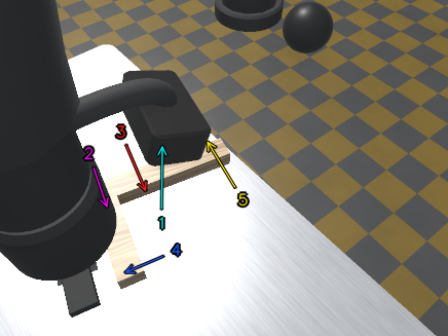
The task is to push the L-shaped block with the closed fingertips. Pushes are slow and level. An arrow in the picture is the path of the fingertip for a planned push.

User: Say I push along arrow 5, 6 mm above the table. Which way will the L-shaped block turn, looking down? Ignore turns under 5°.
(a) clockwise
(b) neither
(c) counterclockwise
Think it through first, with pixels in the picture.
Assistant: The push goes from [235, 187] to [207, 142].
In the picture, it goes mostly up.
The center of mass is at [147, 196].
The push's line passes right of the center of mass.
Pushing up, right of the center of mass, turns it counterclockwise.
Answer: c
